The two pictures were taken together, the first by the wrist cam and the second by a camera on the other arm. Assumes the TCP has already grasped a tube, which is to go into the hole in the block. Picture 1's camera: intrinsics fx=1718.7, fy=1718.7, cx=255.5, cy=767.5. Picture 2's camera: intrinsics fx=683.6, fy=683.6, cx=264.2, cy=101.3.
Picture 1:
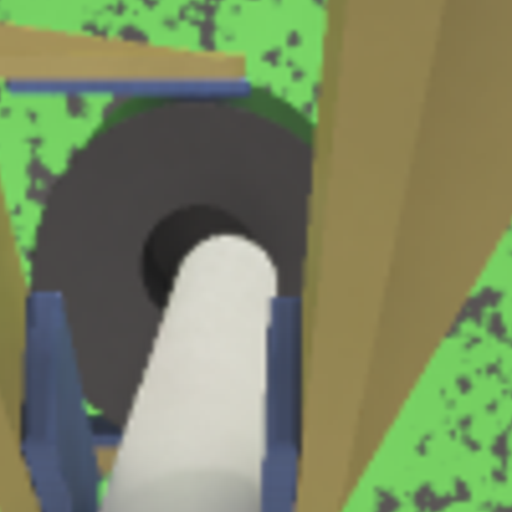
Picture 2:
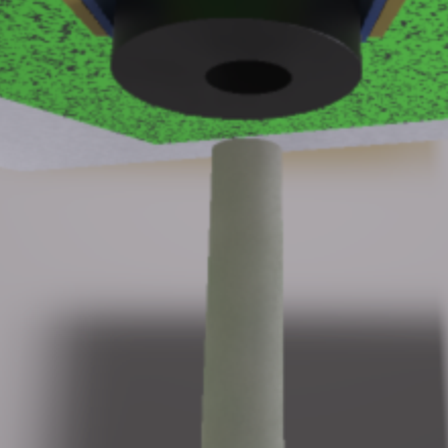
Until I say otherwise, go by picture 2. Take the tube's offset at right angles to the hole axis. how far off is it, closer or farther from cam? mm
farther, 4.1 mm
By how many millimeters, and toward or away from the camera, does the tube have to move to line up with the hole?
4.1 mm toward the camera.
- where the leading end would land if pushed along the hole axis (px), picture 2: (248, 86)
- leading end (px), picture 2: (247, 149)
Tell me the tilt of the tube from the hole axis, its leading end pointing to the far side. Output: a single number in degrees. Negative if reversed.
1
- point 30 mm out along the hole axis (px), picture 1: (192, 311)
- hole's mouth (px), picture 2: (248, 78)
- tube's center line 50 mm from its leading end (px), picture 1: (209, 376)
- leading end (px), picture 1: (227, 287)
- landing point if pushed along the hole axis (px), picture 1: (229, 269)
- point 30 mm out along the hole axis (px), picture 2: (246, 231)
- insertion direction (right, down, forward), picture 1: [0.00, -0.45, 0.89]
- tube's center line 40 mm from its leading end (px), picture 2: (243, 370)
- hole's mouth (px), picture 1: (200, 267)
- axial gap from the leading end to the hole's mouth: 0.0133 m
